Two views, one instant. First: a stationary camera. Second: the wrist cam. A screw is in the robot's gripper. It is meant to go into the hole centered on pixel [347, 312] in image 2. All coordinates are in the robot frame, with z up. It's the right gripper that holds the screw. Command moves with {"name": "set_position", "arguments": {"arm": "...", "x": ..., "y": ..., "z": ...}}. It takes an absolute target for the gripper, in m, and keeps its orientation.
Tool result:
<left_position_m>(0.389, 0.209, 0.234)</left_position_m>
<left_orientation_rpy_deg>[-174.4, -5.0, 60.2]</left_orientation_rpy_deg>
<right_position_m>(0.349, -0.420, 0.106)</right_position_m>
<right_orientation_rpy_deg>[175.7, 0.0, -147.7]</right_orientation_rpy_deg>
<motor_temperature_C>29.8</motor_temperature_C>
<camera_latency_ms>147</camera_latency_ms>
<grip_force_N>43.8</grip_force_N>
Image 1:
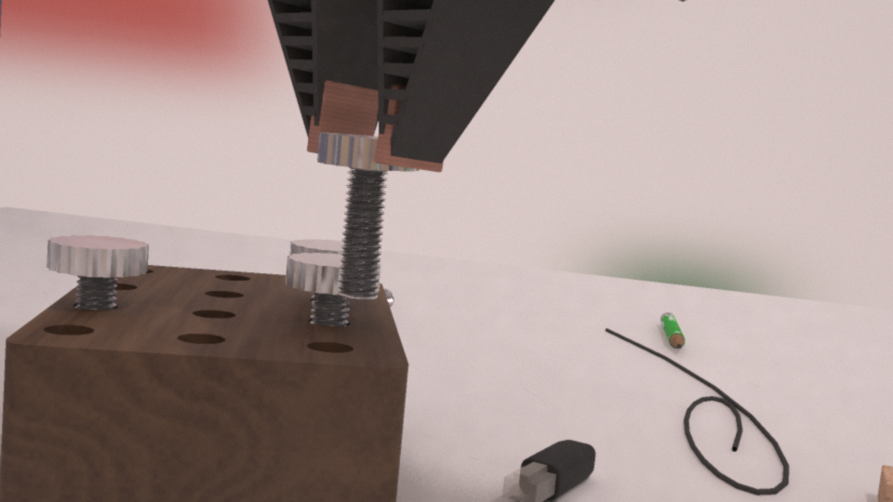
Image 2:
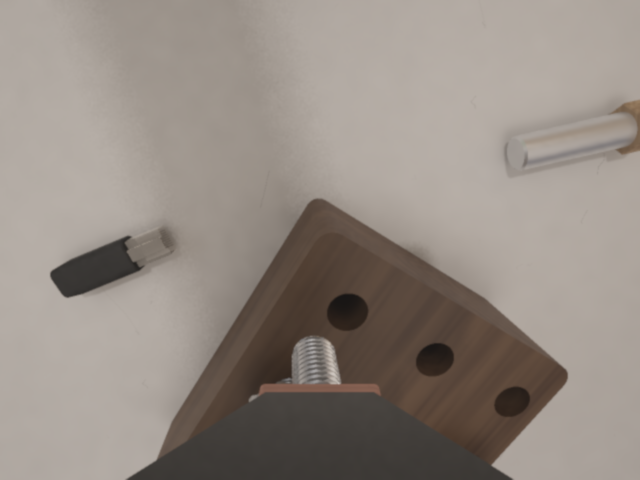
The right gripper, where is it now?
(0.349, -0.420, 0.106)
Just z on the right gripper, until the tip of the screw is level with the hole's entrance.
{"name": "set_position", "arguments": {"arm": "right", "x": 0.349, "y": -0.420, "z": 0.093}}
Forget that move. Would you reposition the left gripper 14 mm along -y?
{"name": "set_position", "arguments": {"arm": "left", "x": 0.389, "y": 0.195, "z": 0.234}}
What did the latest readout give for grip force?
43.8 N
